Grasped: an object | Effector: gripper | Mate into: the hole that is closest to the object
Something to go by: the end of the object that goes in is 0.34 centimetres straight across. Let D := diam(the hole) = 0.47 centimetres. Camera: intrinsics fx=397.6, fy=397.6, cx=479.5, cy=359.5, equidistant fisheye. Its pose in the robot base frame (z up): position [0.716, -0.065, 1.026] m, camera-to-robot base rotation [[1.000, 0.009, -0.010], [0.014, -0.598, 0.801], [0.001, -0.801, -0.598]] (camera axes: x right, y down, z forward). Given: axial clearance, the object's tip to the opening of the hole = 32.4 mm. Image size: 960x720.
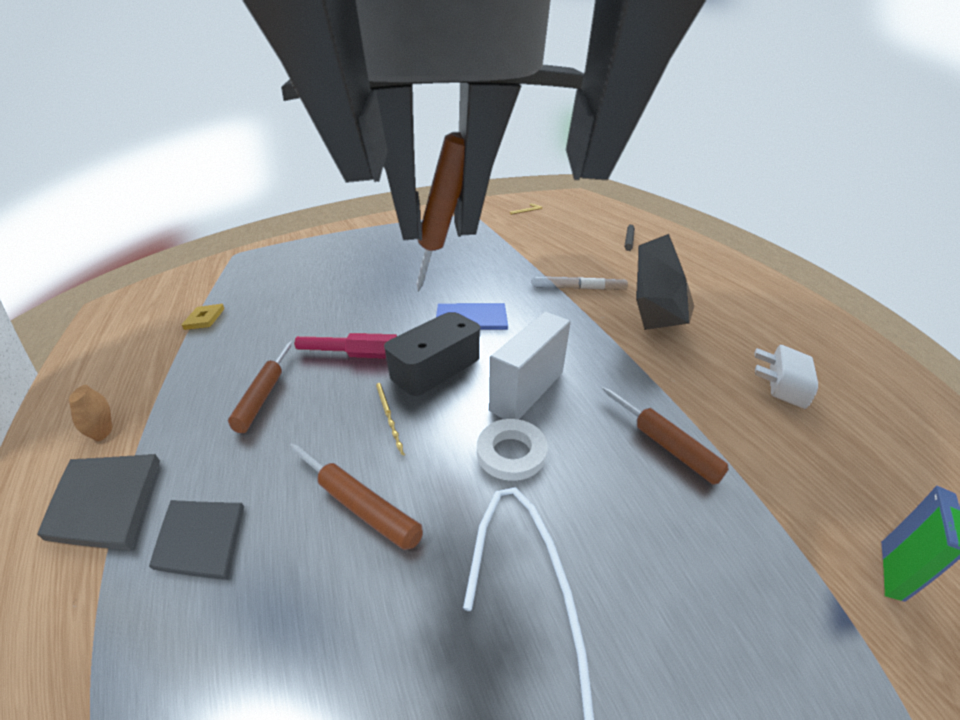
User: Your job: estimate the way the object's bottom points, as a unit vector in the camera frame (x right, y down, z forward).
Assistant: [-0.29, 0.62, 0.73]
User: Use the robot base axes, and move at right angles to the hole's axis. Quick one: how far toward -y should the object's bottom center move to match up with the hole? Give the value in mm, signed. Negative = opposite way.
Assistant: -1
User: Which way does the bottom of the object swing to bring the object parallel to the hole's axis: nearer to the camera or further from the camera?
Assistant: nearer
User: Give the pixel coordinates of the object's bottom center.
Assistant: (418, 291)
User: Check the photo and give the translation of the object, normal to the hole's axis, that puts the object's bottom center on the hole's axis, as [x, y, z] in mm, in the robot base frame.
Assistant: [-0.7, 1.3, 0.0]
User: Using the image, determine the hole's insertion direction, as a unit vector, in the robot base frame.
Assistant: [0.00, 0.00, -1.00]
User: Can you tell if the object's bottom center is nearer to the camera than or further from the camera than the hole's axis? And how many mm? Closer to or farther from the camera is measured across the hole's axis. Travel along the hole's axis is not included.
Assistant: 1 mm nearer
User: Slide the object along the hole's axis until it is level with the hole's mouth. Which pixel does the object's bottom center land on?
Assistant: (423, 346)
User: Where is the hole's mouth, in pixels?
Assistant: (422, 345)
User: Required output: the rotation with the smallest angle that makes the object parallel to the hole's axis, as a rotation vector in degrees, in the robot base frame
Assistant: [-12, -17, 0]
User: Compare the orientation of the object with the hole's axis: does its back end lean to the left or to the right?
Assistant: right
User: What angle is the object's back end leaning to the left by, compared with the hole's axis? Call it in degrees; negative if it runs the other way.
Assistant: -14
